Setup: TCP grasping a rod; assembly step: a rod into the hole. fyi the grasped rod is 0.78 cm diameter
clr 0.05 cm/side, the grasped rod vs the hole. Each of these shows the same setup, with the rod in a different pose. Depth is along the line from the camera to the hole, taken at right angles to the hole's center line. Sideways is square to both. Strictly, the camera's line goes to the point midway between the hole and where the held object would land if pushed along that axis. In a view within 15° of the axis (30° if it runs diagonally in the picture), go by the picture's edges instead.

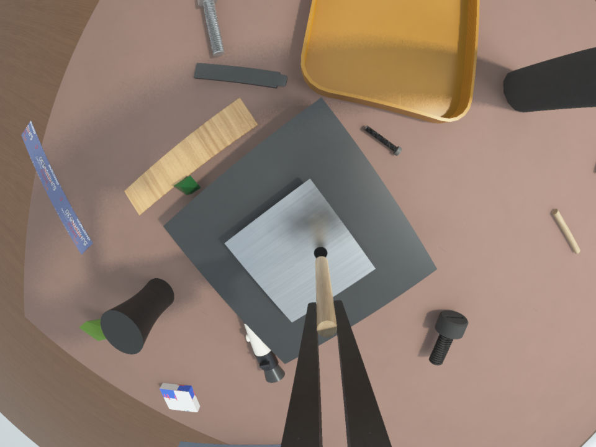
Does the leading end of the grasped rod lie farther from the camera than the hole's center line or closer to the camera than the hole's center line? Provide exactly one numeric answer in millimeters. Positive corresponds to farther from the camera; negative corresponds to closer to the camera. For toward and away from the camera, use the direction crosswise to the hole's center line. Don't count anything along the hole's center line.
0

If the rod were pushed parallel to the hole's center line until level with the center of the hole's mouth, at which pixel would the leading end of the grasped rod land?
[320, 253]

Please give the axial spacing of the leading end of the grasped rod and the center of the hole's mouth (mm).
16 mm

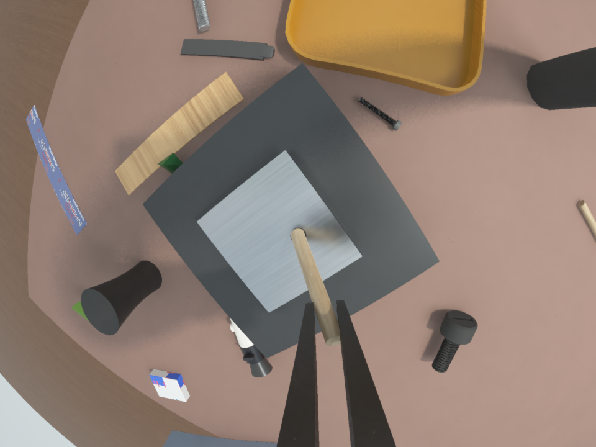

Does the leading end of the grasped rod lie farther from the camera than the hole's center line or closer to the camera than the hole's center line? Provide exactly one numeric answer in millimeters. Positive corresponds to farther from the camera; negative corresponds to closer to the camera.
-1

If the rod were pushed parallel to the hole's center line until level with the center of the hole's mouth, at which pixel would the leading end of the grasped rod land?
[297, 233]

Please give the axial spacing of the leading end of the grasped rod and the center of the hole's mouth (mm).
2 mm

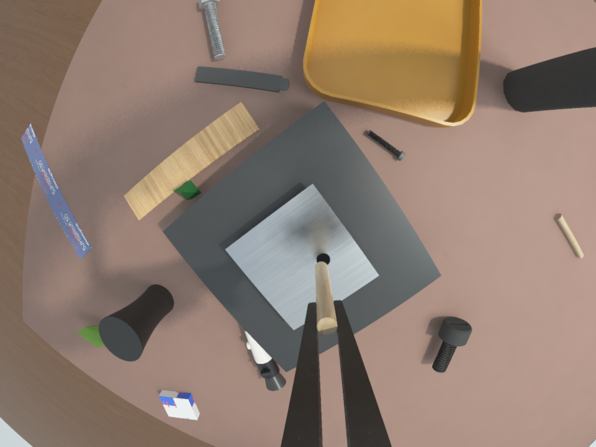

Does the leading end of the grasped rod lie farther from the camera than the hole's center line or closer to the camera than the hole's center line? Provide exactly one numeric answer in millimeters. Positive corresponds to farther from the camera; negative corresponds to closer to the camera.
1

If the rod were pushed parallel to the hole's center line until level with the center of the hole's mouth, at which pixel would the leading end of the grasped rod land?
[320, 261]

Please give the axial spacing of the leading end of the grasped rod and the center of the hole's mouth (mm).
11 mm

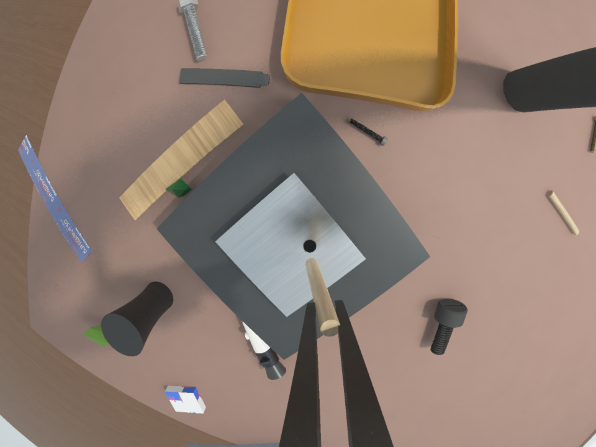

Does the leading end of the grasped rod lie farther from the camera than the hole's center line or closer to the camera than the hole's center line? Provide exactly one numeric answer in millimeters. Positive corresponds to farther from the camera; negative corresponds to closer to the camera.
5

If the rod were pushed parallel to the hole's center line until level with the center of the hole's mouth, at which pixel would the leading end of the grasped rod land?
[311, 253]

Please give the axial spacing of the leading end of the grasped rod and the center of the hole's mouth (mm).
19 mm

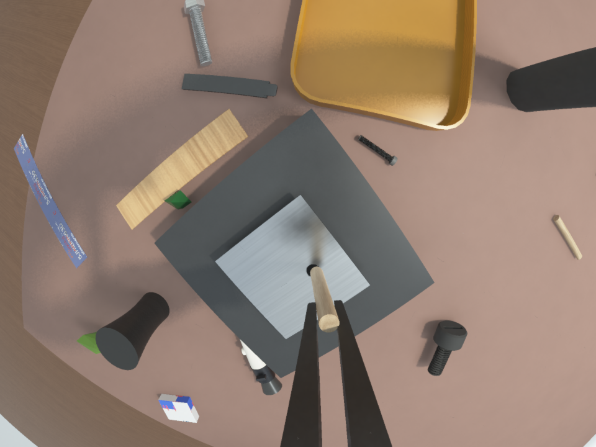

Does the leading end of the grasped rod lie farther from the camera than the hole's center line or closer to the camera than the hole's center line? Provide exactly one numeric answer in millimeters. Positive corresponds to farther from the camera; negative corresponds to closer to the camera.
-2

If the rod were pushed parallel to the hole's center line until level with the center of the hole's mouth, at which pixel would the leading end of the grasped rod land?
[316, 267]

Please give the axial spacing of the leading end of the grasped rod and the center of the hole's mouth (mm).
8 mm

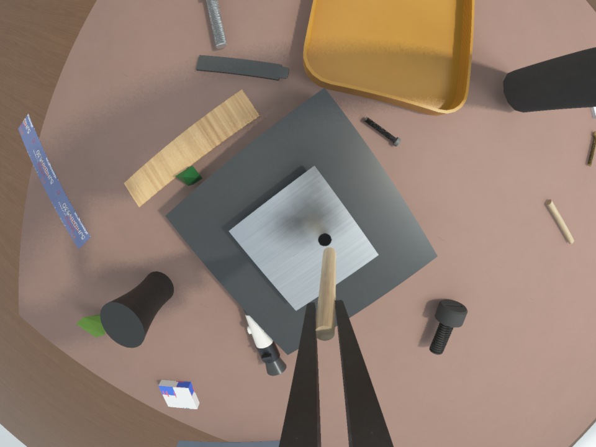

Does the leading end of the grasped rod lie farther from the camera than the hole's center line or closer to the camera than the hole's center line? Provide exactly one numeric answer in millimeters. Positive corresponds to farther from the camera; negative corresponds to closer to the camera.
2

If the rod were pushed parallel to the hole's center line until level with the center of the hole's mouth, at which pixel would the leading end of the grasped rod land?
[326, 242]

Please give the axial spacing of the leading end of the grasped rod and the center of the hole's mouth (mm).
21 mm

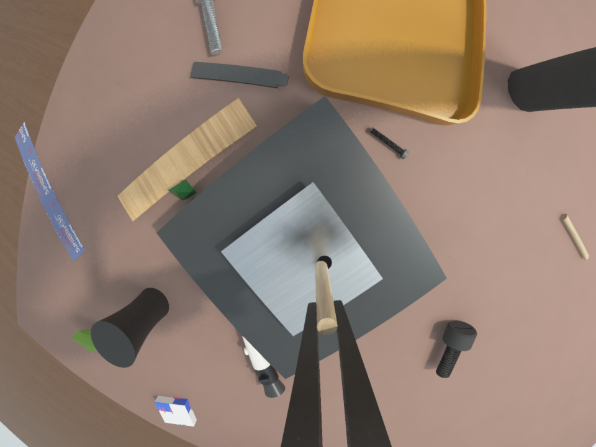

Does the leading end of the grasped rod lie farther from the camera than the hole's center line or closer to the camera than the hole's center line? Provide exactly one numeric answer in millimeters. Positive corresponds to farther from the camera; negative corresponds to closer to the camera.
2

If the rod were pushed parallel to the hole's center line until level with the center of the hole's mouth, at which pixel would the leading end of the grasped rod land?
[320, 266]

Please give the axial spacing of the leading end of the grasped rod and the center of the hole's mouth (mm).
1 mm

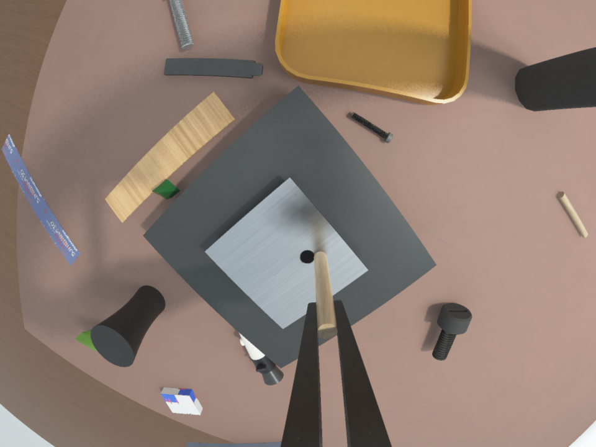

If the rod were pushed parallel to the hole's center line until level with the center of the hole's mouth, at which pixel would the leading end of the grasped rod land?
[320, 256]

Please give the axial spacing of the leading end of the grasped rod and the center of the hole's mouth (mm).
1 mm
